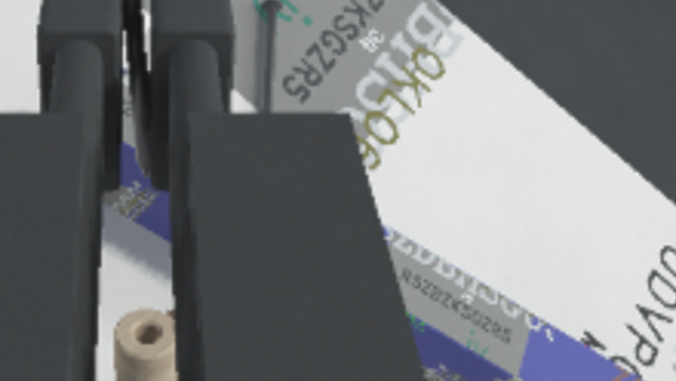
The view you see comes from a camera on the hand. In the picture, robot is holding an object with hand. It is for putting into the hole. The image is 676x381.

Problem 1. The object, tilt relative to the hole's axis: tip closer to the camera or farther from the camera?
Farther

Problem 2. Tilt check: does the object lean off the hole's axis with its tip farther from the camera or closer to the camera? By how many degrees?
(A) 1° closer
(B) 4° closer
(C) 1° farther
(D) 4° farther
D

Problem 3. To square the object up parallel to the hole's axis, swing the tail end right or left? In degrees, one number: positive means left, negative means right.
-4

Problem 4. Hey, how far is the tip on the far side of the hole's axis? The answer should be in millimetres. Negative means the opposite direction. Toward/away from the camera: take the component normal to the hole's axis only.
+4.3

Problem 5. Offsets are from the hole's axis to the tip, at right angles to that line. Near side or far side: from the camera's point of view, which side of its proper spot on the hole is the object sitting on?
Far side

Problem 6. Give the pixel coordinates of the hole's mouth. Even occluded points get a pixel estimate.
(146, 331)

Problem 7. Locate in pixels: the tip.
(147, 179)

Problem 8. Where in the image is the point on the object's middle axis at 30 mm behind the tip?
(132, 10)

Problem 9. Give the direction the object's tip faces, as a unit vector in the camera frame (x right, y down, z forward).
[0.07, 0.81, 0.59]

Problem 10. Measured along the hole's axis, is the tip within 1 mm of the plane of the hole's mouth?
No

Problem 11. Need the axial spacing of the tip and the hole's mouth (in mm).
26.8 mm

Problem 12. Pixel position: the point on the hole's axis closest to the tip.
(147, 199)

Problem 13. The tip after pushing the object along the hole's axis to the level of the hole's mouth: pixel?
(146, 310)

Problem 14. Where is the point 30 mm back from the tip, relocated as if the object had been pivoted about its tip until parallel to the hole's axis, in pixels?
(148, 0)

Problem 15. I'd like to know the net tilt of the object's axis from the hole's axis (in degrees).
6°
